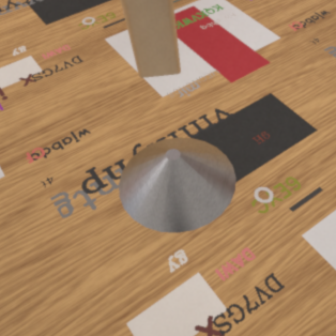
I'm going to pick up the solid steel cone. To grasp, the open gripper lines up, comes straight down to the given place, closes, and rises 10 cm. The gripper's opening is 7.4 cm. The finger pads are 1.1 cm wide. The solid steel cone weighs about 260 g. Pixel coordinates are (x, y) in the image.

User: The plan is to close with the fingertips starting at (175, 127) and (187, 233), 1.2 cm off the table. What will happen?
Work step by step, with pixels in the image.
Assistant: Way in: clear.
The fingers overlap it by 1.2 cm from their tips.
They meet a corner or a slope.
That's too steep for friction to hold.
Answer: It slips out of the fingers as they lift.
